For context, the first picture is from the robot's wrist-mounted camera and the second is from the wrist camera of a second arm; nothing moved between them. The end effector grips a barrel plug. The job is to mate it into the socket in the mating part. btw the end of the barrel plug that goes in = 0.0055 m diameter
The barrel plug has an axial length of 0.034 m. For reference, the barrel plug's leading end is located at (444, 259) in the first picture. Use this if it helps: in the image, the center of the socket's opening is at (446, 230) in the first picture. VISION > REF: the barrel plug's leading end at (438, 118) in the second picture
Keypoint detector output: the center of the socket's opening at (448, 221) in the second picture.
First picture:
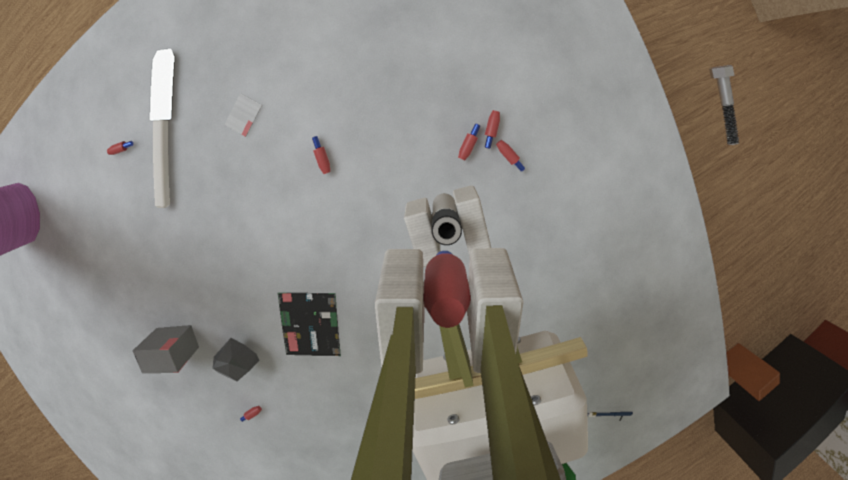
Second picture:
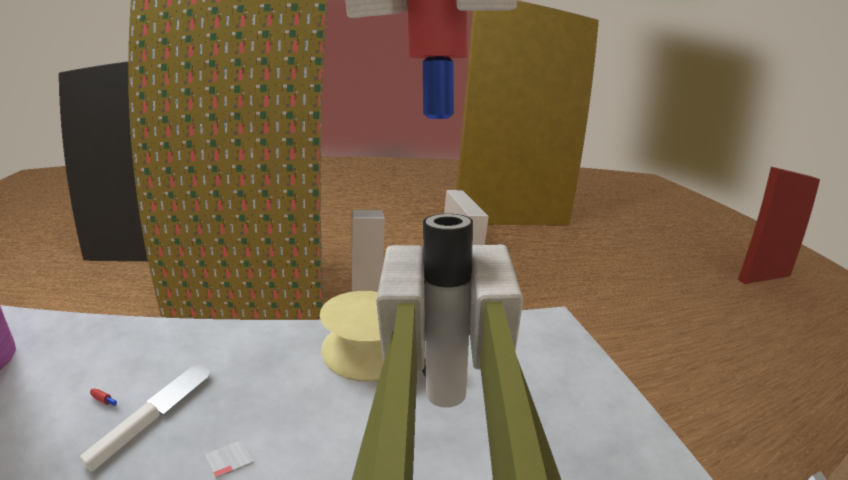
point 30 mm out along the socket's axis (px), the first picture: (449, 260)
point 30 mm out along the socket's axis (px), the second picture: (447, 64)
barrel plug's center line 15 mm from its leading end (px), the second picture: (437, 34)
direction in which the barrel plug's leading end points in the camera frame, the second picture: [0.01, 0.94, 0.35]
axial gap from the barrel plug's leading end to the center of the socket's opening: 20.2 mm
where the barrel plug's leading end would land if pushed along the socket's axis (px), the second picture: (439, 225)
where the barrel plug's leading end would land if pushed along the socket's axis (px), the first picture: (443, 239)
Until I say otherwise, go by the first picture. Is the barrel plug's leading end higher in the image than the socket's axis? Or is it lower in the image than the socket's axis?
lower
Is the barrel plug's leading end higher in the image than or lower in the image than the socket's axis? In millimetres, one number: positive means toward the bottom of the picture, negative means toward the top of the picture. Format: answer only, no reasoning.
+2.8
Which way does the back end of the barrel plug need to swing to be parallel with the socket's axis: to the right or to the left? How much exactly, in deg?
0°
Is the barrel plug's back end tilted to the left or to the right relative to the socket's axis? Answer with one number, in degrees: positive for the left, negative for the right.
0
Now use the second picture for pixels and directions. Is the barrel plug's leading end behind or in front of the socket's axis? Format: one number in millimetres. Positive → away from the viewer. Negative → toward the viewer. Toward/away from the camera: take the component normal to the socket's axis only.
-2.5
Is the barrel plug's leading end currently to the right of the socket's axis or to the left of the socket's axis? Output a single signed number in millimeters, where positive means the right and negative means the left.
-1.7
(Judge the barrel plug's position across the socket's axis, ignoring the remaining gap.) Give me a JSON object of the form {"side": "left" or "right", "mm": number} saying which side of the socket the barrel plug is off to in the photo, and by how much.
{"side": "left", "mm": 1.7}
